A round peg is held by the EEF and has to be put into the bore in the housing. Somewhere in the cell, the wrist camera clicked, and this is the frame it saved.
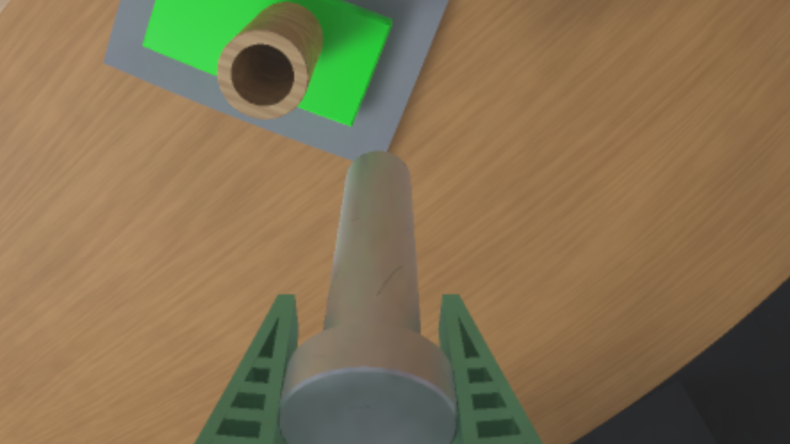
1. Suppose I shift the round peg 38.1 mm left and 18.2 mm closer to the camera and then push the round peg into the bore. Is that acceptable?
Yes. It's already straight, so go ahead.
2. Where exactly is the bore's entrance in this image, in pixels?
(262, 75)
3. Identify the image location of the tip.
(378, 176)
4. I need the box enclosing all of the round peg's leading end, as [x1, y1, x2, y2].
[354, 154, 403, 198]
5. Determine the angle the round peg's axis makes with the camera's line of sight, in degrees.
26°
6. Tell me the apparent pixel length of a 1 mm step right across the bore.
3.6
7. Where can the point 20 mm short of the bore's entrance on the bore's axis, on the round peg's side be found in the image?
(248, 97)
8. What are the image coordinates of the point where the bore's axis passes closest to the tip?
(257, 82)
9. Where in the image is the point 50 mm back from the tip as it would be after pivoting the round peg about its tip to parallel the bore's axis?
(379, 277)
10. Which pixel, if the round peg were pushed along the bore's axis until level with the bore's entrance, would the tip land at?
(378, 166)
